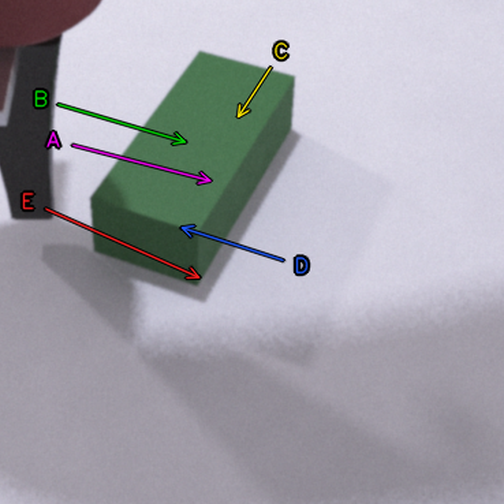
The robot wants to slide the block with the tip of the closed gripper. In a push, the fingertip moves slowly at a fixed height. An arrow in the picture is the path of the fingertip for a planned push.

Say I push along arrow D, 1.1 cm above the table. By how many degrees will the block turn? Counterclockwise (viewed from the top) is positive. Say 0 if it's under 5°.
-20
